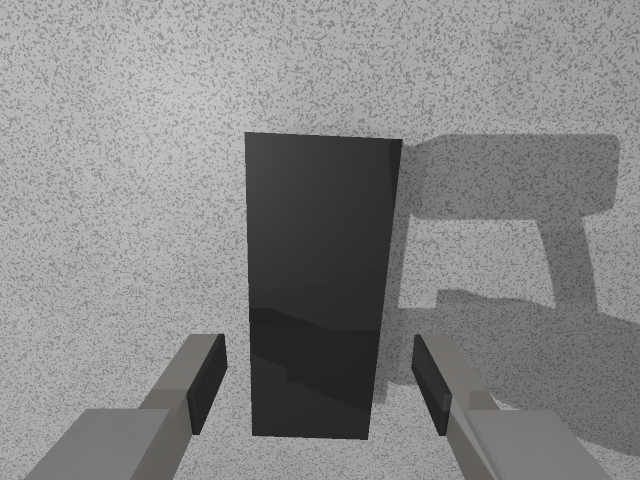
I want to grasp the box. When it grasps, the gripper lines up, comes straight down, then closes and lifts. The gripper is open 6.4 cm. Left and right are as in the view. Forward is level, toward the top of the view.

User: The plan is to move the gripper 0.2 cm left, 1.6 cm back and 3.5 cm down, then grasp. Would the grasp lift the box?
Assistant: Yes.

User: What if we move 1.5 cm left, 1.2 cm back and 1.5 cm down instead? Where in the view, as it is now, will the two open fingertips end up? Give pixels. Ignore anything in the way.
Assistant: [202, 351] and [361, 352]

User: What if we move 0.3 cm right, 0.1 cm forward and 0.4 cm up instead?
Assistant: [232, 355] and [424, 356]

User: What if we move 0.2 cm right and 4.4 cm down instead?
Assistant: [256, 293] and [390, 293]

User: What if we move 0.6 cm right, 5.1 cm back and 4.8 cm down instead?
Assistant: [272, 374] and [390, 375]

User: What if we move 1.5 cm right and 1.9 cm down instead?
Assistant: [276, 320] and [435, 321]
